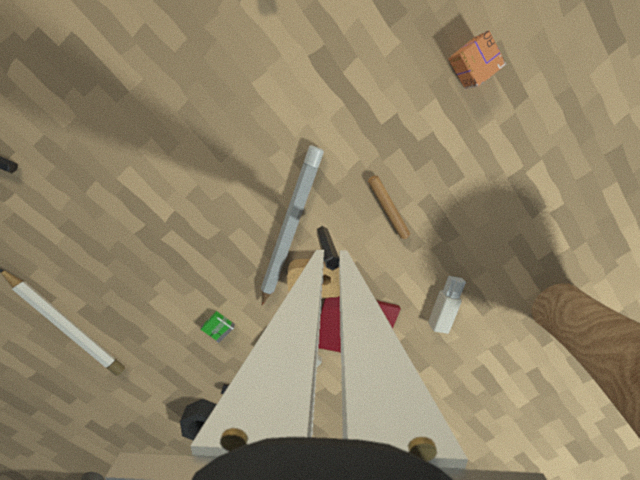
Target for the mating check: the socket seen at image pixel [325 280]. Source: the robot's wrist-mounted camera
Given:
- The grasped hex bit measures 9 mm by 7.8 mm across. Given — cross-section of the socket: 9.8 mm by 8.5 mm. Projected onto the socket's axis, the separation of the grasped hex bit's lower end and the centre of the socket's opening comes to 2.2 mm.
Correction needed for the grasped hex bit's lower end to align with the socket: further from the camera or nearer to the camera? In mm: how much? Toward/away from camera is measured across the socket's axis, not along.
40 mm further

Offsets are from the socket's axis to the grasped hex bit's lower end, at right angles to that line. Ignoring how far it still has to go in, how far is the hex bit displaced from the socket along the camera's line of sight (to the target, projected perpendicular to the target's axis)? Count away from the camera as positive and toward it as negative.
-40 mm

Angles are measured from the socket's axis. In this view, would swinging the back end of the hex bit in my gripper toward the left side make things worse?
No

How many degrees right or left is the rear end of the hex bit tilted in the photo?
4° right.

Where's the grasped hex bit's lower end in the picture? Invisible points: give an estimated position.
x=322, y=231

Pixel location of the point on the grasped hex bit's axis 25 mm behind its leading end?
x=326, y=244

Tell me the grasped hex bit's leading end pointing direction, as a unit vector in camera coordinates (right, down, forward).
[-0.10, -0.36, 0.93]

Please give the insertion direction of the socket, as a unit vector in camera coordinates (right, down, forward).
[-0.04, -0.36, 0.93]

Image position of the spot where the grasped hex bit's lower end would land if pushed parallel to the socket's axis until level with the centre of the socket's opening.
x=321, y=230

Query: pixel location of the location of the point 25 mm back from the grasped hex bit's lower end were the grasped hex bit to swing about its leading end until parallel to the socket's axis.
x=323, y=244

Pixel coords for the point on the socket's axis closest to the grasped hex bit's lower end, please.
x=325, y=281
